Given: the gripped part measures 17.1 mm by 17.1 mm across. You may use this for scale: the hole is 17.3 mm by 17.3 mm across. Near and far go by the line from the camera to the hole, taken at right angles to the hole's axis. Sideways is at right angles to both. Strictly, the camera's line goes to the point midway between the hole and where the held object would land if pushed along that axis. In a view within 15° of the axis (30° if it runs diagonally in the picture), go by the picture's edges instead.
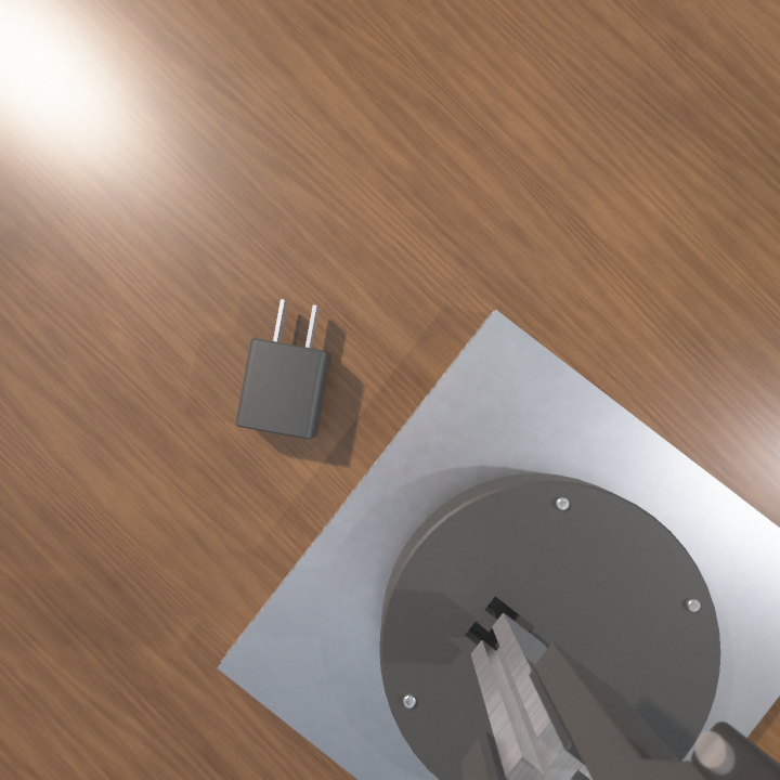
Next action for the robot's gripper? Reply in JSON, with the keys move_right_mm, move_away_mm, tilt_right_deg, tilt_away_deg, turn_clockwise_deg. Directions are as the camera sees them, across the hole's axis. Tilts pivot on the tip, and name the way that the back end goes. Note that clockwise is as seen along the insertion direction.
{"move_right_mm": 0.0, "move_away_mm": 0.0, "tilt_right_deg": 0, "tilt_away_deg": 0, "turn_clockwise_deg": 0}
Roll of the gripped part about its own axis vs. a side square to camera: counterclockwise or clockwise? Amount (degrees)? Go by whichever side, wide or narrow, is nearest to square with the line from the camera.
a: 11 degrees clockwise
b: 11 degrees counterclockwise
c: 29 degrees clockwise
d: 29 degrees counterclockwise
d
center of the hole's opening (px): [499, 631]
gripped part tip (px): [507, 649]
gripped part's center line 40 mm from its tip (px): [552, 751]
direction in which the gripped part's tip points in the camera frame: [0.01, 0.00, 1.00]
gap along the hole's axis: 11.2 mm
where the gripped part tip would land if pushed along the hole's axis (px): [499, 631]
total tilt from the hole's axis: 0 degrees
